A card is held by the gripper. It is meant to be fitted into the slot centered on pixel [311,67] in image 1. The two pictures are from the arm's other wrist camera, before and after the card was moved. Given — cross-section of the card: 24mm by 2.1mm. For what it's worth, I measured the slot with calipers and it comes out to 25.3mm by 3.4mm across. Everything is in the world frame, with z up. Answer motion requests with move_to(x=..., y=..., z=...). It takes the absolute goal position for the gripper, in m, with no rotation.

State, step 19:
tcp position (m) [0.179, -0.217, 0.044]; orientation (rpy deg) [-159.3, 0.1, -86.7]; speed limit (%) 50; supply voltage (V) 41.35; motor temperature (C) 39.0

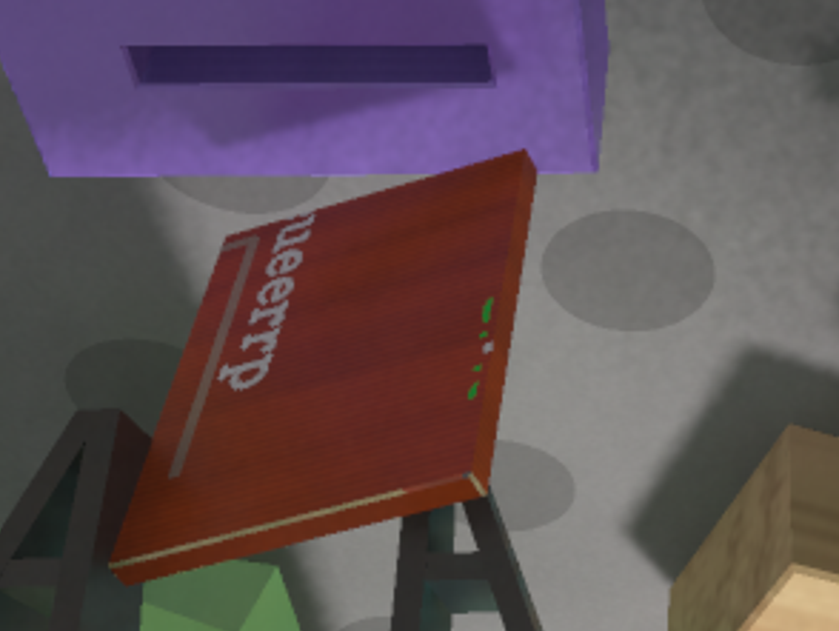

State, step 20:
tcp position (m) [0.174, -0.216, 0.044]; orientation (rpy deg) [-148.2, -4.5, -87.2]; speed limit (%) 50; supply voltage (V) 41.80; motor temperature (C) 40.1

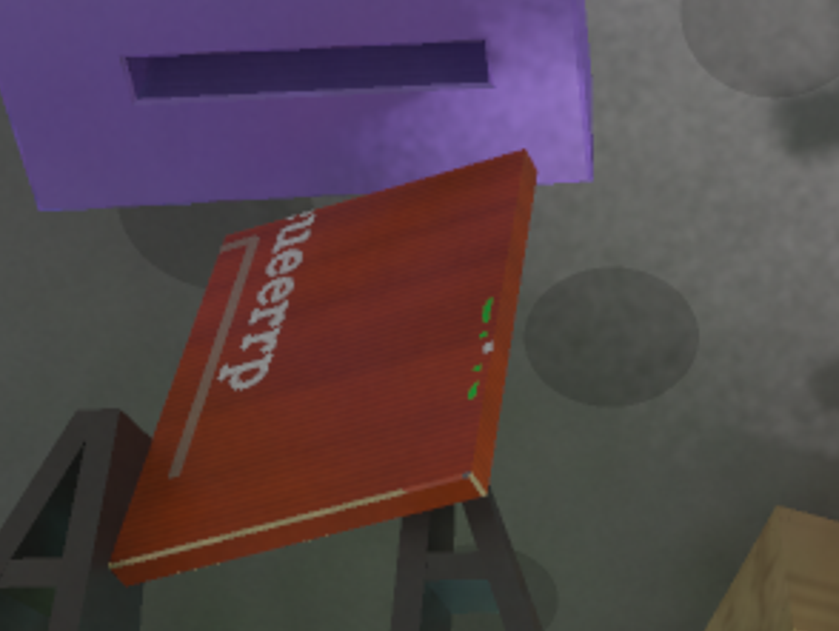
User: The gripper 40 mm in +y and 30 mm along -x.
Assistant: move_to(x=0.144, y=-0.176, z=0.044)
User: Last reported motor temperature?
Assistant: 40.1 C
